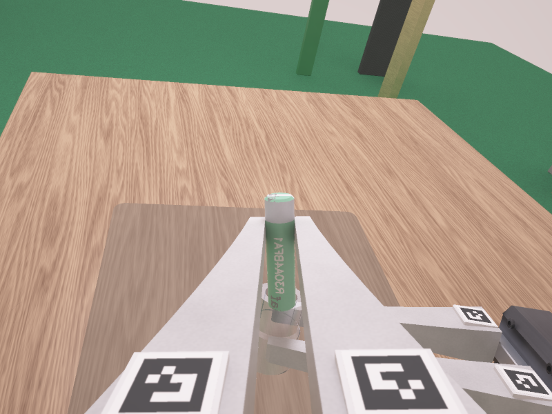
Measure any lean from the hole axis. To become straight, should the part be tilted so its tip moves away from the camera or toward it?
It should be tilted so its tip moves toward the camera.

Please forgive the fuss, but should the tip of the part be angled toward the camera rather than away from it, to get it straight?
Yes

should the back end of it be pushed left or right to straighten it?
right

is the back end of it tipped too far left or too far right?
left

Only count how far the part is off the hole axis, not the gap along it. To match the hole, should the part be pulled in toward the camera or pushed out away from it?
Pushed out
